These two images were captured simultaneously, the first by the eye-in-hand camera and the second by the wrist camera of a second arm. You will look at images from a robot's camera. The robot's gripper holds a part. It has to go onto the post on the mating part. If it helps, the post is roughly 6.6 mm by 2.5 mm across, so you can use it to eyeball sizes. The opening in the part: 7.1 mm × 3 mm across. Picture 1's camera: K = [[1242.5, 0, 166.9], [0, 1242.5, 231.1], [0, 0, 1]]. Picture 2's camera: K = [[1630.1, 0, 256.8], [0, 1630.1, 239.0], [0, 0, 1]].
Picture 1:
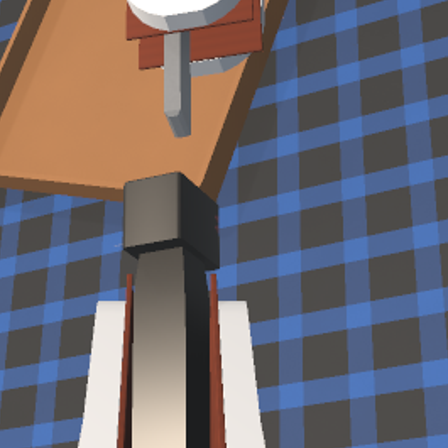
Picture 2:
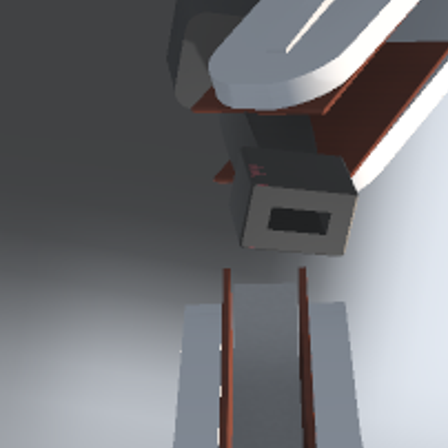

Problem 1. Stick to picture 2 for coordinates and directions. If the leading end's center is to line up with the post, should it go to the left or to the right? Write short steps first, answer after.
Leading end at (299, 221), post at (264, 290)
Gap along the axis ≈ 14.0 mm
Pushed straight on, it lands at (302, 287)
Its miss has a component of 37.8 px to the right
Scale that way ≈ 9.21 px/mm
Offset = 37.8 / 9.21 = 4.1 mm
=> Left
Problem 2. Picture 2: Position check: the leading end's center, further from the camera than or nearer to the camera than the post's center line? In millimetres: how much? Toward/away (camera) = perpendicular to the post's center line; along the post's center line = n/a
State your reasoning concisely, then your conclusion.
Picture 2: leading end at (299, 221), post at (264, 290)
Picture 1: leading end at (172, 193), post at (177, 127)
Let g be the gap along the axis, d the offset away from picture 2's camera, and s the offset to the right in picture 2
s ≈ 4.1 mm
In picture 2 it looks 7.9 mm out along the axis: 0.55 g - 0.84 d + 0.02 s = 7.9
In picture 1 it looks 9.1 mm out along the axis: 0.81 g + 0.13 d - 0.57 s = 9.1
Solving: g = 14.1 mm, d = -0.1 mm
=> Nearer, 0.1 mm
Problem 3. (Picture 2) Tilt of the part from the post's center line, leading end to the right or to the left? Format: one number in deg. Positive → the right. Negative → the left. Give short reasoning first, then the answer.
Leading end at (299, 221)
50 mm back along its center line: (239, 53)
If it were straight, that would be at (289, 40)
The difference has a component of 50.7 px to the left
At about 7.04 px/mm, that's 50.7 / 7.04 = 7.2 mm
Its rear end leans asin(7.2 / 50) = 8° that way, so its leading end points to the right
=> 8
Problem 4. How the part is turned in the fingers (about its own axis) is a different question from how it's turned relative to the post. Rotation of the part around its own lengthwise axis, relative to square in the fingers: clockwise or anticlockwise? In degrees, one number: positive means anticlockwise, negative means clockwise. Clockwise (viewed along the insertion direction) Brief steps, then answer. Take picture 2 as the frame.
Across its leading end, its midline runs from (245, 215) to (352, 226)
Square in the fingers, that would run from (246, 237) to (352, 204)
So it's rolled about 26° anticlockwise
=> 26
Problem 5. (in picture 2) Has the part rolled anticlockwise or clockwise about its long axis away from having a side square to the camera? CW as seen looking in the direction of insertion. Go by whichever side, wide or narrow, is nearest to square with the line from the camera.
Anticlockwise
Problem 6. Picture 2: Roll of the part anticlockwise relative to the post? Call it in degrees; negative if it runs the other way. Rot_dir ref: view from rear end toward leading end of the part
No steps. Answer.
12
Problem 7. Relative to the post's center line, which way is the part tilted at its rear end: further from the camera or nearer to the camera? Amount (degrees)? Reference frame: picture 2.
Further, 2°
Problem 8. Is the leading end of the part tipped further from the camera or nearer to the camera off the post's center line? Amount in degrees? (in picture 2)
Nearer, 2°
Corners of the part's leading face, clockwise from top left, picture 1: (122, 181), (180, 169), (220, 204), (164, 215)
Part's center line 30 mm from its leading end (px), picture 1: (172, 408)
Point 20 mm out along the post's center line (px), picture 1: (177, 246)
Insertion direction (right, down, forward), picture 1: [0.00, -0.86, 0.51]
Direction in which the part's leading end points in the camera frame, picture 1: [0.00, -0.93, 0.38]
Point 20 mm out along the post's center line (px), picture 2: (263, 197)
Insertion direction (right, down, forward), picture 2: [0.01, 0.52, -0.85]
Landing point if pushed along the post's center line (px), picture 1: (172, 110)
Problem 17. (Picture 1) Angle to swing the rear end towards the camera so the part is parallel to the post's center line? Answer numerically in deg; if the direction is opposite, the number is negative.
8
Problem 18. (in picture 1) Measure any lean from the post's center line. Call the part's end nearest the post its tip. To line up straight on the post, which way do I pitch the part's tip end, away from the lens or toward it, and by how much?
Away from the lens, 8°
